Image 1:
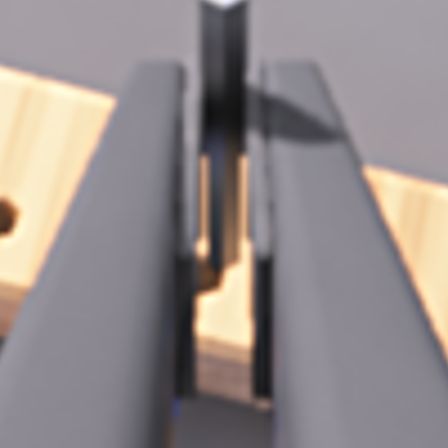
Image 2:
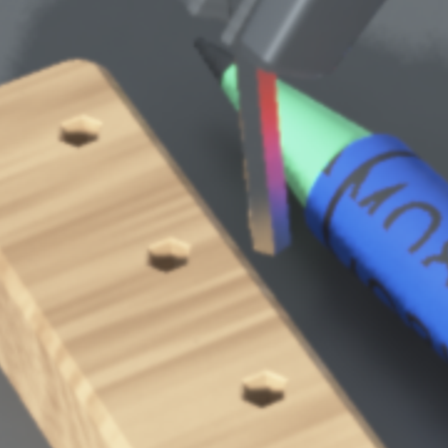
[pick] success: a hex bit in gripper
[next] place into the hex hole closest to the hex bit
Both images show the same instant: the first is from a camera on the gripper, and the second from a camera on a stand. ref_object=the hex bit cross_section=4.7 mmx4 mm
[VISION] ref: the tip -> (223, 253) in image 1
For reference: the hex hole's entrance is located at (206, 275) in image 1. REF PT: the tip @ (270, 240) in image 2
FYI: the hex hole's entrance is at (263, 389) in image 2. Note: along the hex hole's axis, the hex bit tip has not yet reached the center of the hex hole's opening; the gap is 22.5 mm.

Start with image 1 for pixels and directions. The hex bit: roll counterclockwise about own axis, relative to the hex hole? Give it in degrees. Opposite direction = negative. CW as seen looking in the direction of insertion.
13
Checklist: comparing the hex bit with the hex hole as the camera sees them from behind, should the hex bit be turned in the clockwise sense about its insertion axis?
Yes
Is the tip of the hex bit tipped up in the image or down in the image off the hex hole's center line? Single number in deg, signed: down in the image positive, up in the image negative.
4
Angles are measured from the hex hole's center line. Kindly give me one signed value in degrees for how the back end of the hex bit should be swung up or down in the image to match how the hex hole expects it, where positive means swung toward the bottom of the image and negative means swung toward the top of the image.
+4°
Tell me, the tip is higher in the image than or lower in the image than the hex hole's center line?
lower
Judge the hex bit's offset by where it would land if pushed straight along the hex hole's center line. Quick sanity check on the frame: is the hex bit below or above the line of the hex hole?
Below
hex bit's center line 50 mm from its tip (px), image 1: (223, 68)
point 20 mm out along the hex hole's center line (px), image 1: (227, 232)
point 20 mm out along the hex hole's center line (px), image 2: (248, 266)
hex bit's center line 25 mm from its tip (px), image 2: (257, 95)
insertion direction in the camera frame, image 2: [0.03, 0.71, 0.70]
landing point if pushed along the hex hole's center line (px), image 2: (287, 379)
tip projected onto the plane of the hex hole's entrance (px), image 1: (200, 299)
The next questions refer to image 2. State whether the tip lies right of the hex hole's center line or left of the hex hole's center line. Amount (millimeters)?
right, 2.8 mm
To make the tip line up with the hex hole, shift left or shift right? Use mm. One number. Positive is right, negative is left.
-2.8
